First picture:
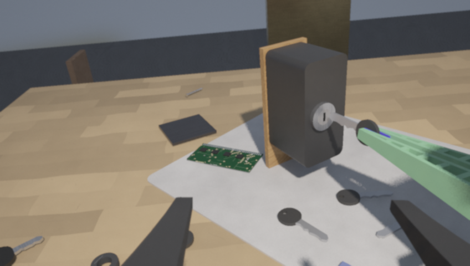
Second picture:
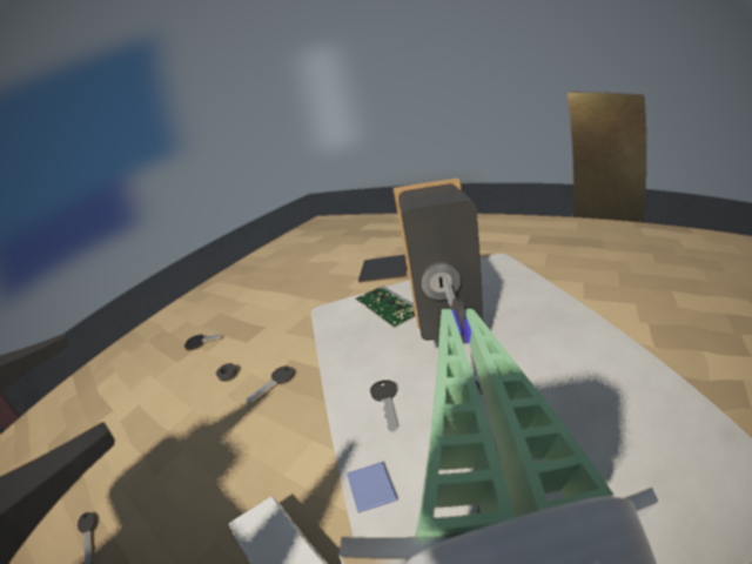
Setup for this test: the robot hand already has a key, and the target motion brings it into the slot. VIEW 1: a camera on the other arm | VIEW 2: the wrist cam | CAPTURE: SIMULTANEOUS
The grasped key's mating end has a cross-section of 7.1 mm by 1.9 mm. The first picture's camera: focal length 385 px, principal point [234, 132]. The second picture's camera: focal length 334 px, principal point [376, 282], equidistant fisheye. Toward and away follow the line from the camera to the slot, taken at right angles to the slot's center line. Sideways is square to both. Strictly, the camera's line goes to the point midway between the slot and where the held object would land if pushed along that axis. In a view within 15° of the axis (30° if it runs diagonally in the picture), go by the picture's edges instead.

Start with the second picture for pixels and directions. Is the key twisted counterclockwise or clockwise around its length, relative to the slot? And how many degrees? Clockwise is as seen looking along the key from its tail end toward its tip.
10 degrees clockwise

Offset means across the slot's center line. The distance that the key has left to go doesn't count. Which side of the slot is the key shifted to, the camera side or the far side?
The camera side, 1.8 mm.

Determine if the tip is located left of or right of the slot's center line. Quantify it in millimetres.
2.3 mm right

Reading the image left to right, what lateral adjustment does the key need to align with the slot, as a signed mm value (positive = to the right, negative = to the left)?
-2.3 mm
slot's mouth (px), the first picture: [324, 117]
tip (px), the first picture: [330, 115]
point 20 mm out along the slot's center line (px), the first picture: [343, 125]
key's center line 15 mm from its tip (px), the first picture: [344, 122]
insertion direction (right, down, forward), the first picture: [-0.51, -0.36, 0.78]
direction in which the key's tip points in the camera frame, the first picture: [-0.51, -0.36, 0.78]
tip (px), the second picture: [445, 282]
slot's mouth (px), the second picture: [441, 282]
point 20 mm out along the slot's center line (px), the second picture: [446, 299]
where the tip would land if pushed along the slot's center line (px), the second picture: [443, 278]
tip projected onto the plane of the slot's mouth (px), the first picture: [326, 113]

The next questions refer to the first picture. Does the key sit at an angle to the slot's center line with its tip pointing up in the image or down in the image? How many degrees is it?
0 degrees
